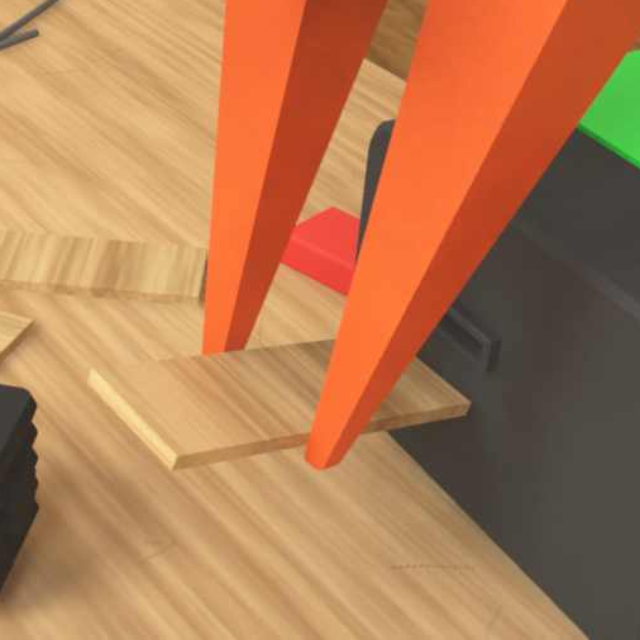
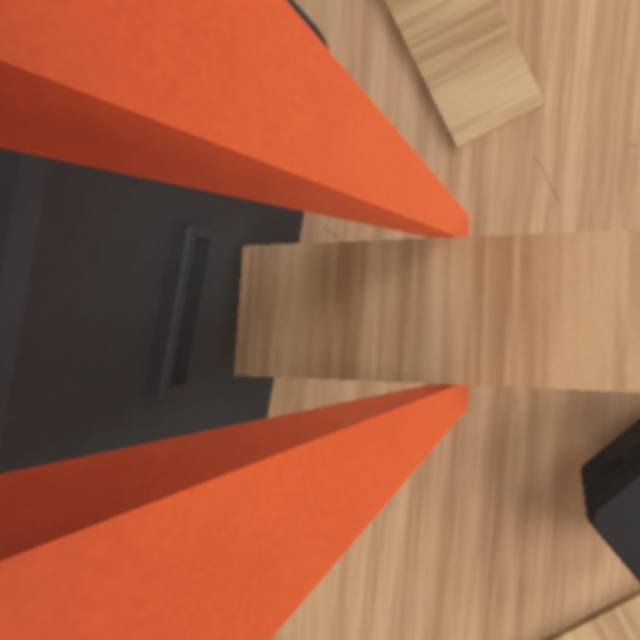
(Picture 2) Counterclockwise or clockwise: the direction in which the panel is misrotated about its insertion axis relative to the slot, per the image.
clockwise

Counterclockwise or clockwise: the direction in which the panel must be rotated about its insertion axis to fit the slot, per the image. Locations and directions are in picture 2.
counterclockwise

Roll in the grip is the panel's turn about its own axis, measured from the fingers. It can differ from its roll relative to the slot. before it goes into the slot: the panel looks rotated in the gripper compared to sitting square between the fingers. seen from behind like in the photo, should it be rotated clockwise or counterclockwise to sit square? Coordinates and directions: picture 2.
counterclockwise

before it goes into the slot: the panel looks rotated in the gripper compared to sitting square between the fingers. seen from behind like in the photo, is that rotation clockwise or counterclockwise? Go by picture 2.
clockwise

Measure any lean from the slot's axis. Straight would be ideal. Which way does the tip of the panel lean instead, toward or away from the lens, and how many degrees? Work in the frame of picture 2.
Away from the lens, 18°

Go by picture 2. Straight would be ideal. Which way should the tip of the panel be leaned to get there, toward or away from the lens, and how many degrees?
Toward the lens, 18°

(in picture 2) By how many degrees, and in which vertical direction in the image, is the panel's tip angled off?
9° down

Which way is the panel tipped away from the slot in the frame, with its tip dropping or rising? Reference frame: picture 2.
dropping

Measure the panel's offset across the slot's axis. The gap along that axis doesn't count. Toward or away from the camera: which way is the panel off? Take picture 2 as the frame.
Away from the camera

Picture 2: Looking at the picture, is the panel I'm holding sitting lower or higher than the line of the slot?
higher

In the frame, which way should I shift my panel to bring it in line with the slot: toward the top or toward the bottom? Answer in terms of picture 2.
bottom
